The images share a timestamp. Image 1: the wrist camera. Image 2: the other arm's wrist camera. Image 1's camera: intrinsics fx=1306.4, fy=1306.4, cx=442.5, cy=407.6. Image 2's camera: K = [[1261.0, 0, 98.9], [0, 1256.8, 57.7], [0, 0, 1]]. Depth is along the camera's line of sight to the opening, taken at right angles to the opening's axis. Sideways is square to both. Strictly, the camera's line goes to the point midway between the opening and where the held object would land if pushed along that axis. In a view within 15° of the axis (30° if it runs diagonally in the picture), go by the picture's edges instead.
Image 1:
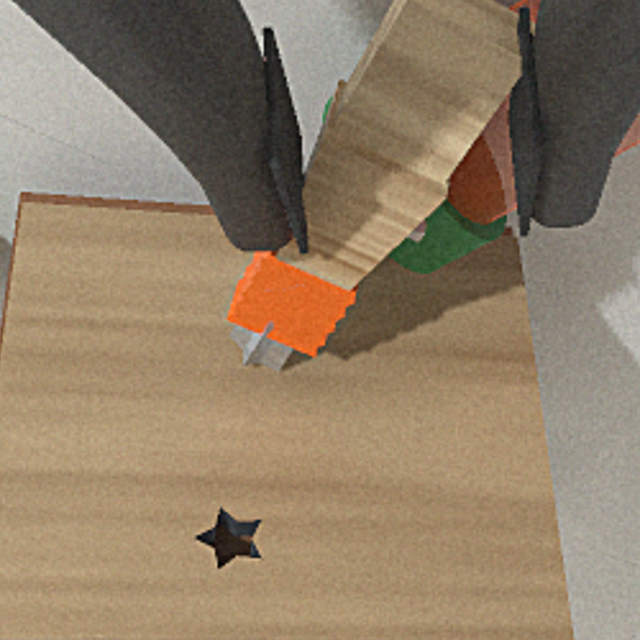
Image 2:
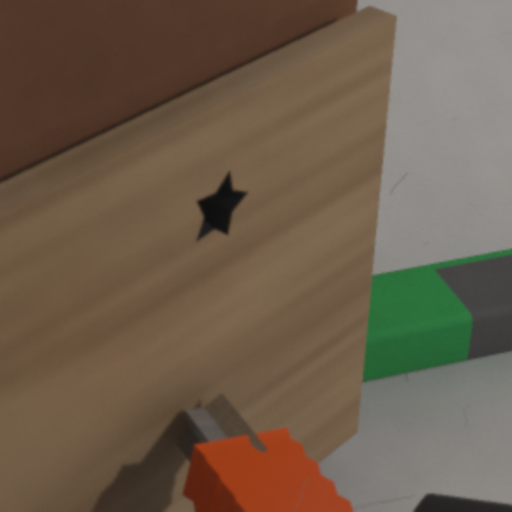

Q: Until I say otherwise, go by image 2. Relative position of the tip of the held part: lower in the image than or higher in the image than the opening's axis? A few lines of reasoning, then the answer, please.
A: Leading end at (205, 421), opening at (220, 208)
Gap along the axis ≈ 1.2 mm
Pushed straight in, it lands at (197, 416)
Its miss has a component of 186.4 px toward the bottom of the picture
Scale that way ≈ 9.23 px/mm
Offset = 186.4 / 9.23 = 20.2 mm
Final answer: Lower
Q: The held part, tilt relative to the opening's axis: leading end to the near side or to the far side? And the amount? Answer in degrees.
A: 11° to the far side
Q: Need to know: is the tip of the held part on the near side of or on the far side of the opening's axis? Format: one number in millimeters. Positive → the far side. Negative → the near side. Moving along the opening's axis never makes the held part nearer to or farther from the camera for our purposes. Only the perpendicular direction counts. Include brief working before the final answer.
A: Image 2: leading end at (205, 421), opening at (220, 208)
Image 1: leading end at (257, 348), opening at (231, 538)
Let g be the gap along the axis, d the offset away from image 2's camera, and s the offset downward in image 2
s ≈ 20.2 mm
In image 2 it looks 10.1 mm out along the axis: 0.83 g + 0.56 d - 0.05 s = 10.1
In image 1 it looks 0.7 mm across the axis (right is positive): -0.72 d + 0.69 s = 0.7
Solving: g = 1.0 mm, d = 18.4 mm
Final answer: 18.4
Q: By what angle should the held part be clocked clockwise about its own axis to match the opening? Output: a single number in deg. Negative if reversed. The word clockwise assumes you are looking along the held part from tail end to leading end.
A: -12
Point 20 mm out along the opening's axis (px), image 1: (241, 446)
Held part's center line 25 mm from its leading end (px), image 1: (335, 227)
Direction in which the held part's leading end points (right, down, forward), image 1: [-0.46, 0.52, 0.72]
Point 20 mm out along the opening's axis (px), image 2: (375, 295)
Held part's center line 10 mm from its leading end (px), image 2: (251, 481)
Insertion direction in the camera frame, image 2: [-0.67, -0.33, 0.67]
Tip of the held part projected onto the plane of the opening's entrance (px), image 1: (257, 354)
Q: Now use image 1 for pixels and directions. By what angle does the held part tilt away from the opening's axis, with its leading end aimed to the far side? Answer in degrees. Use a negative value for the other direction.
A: -1
